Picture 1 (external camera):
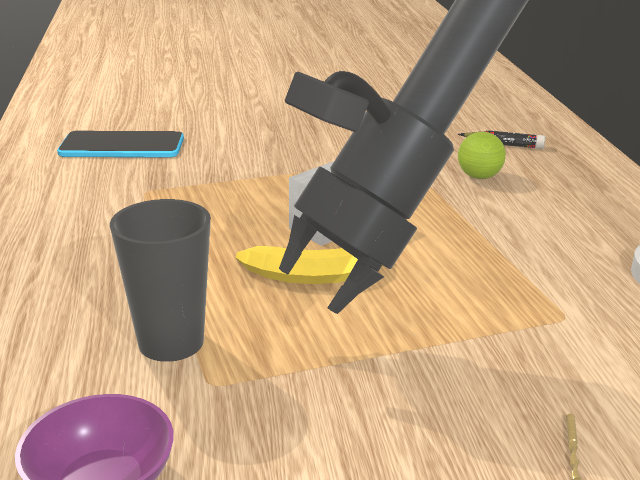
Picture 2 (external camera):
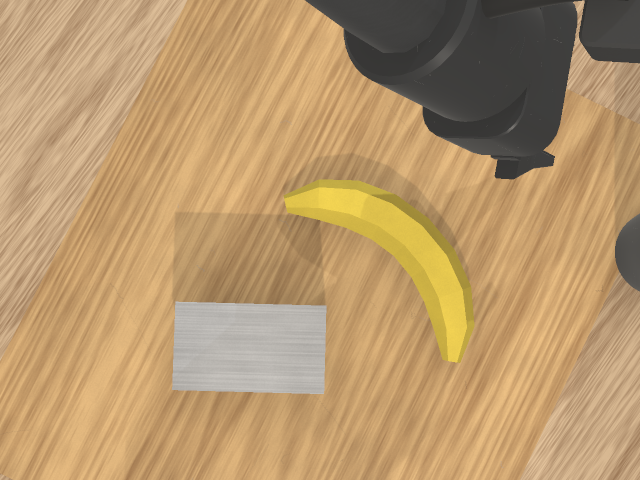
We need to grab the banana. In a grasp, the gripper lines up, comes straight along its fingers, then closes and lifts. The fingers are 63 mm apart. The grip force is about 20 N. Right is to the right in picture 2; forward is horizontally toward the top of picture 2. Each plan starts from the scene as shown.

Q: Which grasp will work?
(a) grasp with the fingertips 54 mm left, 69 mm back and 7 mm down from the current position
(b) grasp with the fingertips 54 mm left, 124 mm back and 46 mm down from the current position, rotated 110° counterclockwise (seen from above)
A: (b)
